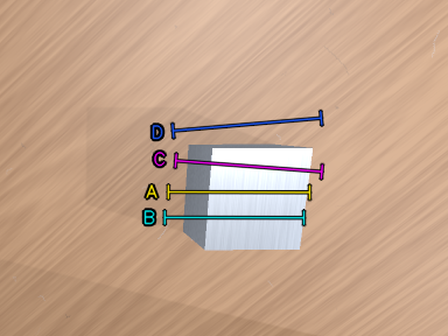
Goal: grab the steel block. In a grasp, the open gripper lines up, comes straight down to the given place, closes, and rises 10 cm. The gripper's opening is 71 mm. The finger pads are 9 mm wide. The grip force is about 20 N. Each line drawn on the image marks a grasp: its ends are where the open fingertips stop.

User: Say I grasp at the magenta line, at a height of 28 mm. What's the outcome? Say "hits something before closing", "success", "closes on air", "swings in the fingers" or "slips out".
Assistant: success
